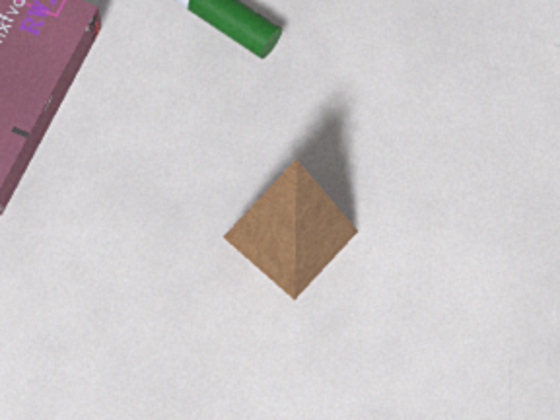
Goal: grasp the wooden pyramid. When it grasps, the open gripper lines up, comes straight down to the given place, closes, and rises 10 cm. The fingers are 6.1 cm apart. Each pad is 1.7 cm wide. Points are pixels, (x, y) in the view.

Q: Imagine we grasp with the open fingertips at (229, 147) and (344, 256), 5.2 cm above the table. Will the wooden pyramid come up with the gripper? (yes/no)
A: yes
